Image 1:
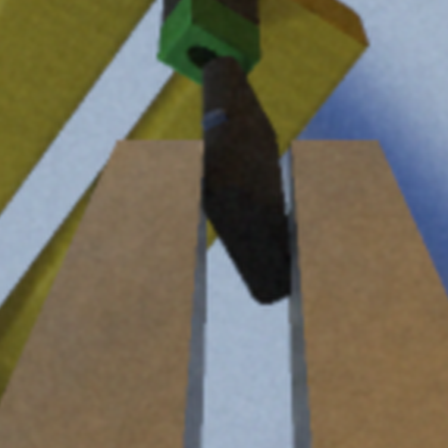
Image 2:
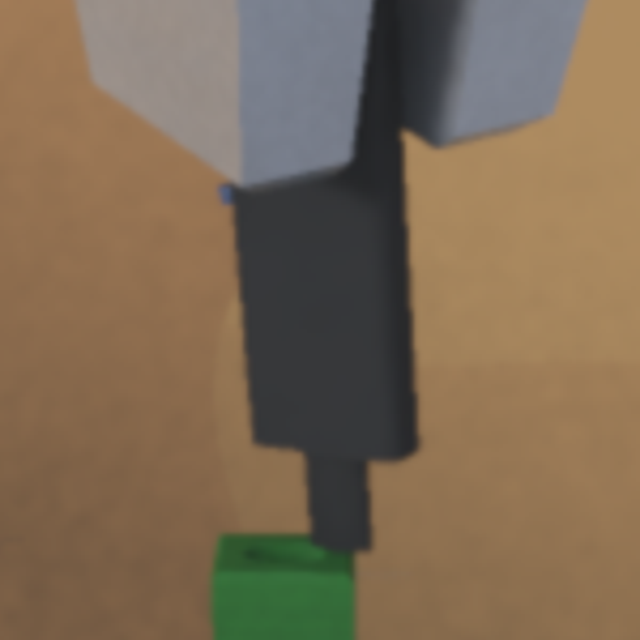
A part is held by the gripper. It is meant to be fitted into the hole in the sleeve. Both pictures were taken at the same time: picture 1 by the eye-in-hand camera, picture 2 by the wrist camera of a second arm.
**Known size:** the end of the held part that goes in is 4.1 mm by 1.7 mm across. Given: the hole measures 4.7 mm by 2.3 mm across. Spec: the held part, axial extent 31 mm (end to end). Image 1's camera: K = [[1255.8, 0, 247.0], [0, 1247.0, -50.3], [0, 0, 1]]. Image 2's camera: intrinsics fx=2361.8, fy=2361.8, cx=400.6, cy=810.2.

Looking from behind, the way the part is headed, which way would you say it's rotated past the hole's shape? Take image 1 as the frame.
Clockwise.

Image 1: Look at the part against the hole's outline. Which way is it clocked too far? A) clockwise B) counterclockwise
A

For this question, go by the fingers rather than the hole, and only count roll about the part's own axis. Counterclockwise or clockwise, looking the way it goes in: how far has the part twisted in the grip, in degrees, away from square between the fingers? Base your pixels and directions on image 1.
counterclockwise, 26.1 degrees

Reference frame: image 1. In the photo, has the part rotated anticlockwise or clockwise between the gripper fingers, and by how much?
It has rotated 26.1° anticlockwise between the fingers.

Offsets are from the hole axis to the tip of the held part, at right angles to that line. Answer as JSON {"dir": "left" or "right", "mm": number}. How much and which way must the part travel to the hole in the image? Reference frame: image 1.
{"dir": "left", "mm": 2.7}

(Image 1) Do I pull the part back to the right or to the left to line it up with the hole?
left

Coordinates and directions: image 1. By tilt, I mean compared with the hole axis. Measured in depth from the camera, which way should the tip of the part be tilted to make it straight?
Toward the camera

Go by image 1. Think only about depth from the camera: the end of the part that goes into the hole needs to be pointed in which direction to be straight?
Toward the camera

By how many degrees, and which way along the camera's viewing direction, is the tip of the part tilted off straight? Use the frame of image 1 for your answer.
7.1° away from the camera

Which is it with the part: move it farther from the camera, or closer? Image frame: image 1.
Move it closer to the camera, 1.8 mm.

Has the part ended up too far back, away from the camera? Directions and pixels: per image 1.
Yes
